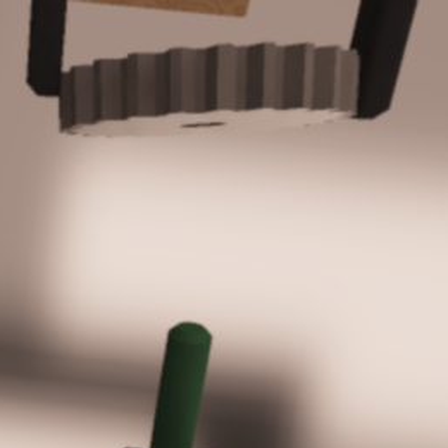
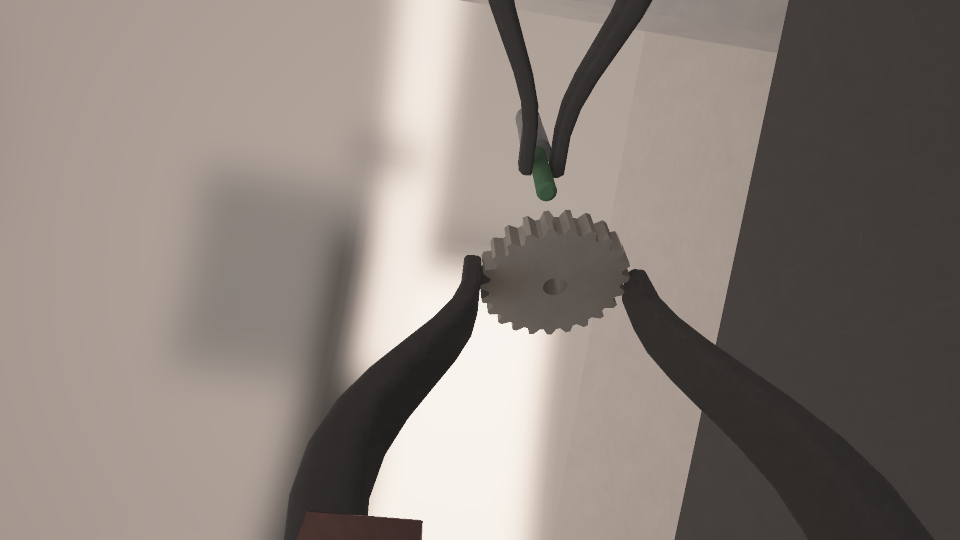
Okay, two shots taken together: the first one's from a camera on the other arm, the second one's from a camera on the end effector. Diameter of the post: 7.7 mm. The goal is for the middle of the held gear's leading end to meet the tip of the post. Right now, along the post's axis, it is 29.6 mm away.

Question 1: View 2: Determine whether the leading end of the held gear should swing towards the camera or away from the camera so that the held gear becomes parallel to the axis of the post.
away
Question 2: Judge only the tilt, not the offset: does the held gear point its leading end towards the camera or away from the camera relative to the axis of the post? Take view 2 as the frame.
towards
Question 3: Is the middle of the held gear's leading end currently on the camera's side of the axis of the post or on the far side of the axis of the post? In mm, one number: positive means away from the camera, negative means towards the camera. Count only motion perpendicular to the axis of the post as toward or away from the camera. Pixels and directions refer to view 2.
15.4
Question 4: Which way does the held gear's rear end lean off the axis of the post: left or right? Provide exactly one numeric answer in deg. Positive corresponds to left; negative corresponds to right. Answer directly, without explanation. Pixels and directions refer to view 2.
-1
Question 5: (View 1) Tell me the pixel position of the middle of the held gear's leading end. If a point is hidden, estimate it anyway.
[202, 125]
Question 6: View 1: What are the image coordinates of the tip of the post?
[191, 327]
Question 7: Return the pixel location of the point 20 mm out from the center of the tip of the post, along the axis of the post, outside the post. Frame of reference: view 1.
[211, 209]
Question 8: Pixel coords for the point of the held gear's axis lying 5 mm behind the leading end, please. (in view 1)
[203, 93]
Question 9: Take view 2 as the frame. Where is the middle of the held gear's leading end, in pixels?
[550, 267]
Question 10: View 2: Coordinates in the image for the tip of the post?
[546, 192]
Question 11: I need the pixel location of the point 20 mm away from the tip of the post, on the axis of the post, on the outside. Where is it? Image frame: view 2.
[552, 212]
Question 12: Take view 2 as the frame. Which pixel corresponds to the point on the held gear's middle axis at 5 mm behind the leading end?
[553, 278]
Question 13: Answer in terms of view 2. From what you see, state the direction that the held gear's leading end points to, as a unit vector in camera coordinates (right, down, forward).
[-0.06, -0.69, 0.72]
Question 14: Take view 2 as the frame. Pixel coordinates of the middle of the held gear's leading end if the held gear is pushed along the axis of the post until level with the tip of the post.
[543, 232]
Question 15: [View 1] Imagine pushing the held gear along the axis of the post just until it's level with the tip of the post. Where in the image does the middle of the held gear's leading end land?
[176, 292]
